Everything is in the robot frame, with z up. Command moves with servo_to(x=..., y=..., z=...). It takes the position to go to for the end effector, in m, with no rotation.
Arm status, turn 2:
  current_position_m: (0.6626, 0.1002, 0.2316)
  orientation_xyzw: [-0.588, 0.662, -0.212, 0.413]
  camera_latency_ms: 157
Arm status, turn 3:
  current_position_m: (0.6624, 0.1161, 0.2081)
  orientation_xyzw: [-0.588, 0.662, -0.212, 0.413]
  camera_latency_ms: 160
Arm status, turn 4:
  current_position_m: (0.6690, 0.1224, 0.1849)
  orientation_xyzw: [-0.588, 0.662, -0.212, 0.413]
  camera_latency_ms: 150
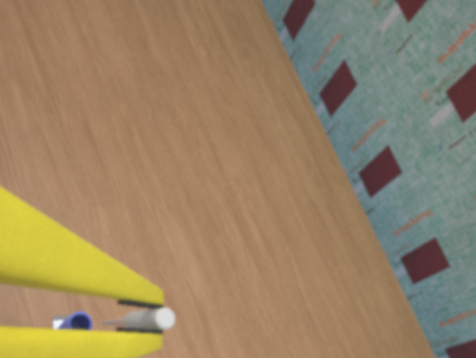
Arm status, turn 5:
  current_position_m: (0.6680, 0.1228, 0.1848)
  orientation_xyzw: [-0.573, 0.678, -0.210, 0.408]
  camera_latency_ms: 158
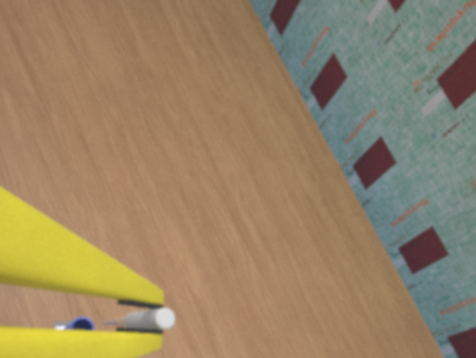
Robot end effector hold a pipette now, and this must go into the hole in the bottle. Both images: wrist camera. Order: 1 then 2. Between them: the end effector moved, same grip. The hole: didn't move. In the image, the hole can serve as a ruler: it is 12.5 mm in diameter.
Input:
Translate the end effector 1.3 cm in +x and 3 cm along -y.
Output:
servo_to(x=0.6810, y=0.0928, z=0.1848)
